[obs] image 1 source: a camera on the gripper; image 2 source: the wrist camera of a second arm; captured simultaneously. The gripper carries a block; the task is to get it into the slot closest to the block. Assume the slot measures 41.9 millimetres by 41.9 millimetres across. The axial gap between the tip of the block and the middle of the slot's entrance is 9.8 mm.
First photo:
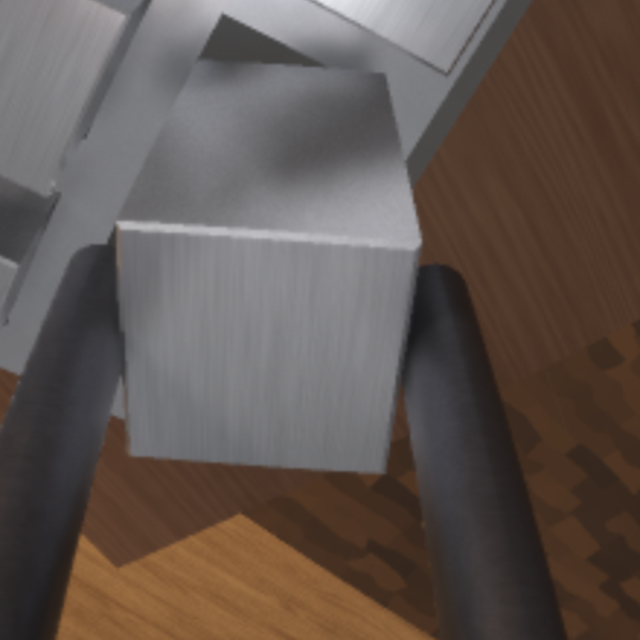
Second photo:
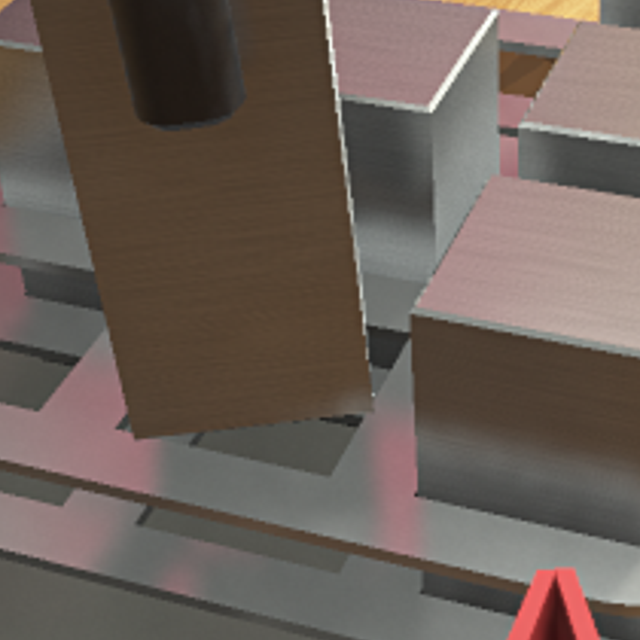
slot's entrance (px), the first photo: [260, 130]
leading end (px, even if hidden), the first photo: [285, 150]
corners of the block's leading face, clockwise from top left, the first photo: [201, 62], [380, 75], [362, 234], [197, 222]
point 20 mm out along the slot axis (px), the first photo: [260, 157]
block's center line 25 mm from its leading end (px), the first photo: [279, 194]
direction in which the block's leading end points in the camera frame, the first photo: [0.00, -0.54, 0.84]
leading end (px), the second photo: [254, 359]
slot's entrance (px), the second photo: [267, 379]
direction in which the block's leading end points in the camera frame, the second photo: [0.08, 0.80, 0.59]
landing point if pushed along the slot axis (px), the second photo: [259, 400]
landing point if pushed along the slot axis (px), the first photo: [284, 137]

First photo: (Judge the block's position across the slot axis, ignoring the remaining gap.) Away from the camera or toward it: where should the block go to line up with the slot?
Toward it

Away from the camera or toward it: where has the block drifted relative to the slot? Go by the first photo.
Away from it

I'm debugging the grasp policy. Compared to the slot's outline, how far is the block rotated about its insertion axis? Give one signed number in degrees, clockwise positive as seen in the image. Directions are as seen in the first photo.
-24.6°

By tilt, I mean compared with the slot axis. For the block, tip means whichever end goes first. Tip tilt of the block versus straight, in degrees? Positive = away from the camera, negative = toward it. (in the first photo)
-2.1°

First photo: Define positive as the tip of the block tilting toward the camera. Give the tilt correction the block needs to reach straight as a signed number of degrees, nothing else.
-2.1

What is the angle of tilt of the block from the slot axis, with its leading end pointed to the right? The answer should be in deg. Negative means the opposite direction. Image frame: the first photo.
+3.7

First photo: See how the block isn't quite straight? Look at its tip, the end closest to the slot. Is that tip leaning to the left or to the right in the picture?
Right
